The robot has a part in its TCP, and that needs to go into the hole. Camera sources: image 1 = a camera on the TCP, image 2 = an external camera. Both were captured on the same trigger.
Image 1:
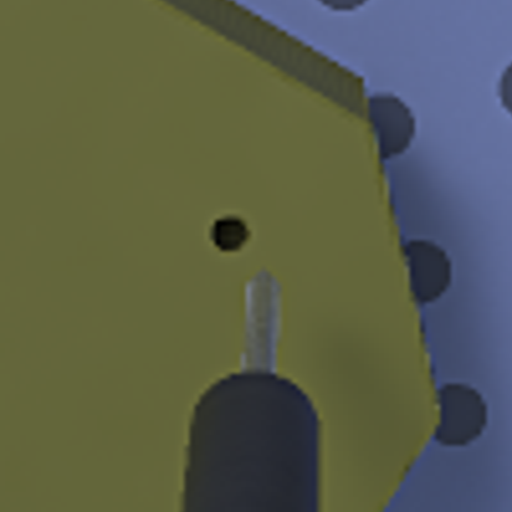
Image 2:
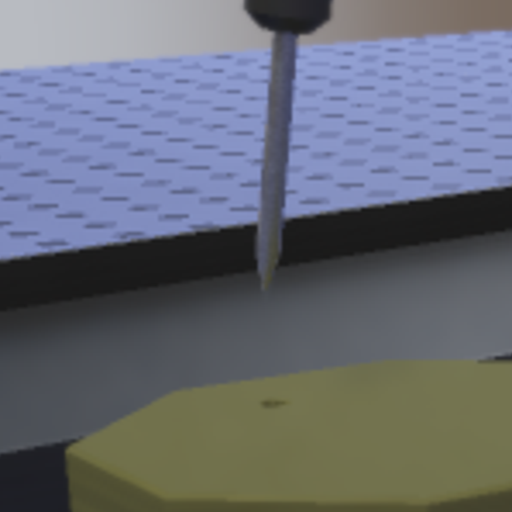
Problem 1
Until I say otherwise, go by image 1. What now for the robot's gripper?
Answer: Tilt the part's back end 9 deg toward the top of the picture, pivoting on its leading end. Shift the part 3 mm to the left. Then push it straight in.
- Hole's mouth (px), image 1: (229, 235)
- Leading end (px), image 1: (264, 271)
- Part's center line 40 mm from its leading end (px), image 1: (252, 473)
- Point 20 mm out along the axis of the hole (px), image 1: (225, 286)
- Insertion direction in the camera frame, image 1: [-0.05, -0.30, 0.95]
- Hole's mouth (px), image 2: (275, 402)
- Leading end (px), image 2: (265, 289)
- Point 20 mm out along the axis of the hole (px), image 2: (262, 235)
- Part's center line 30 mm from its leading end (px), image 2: (285, 35)
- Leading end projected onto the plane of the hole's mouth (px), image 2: (273, 397)
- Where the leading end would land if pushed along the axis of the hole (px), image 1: (265, 238)

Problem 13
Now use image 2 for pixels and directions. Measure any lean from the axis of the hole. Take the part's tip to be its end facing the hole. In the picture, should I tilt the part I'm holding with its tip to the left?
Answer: No

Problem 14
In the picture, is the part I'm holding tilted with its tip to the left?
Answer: Yes
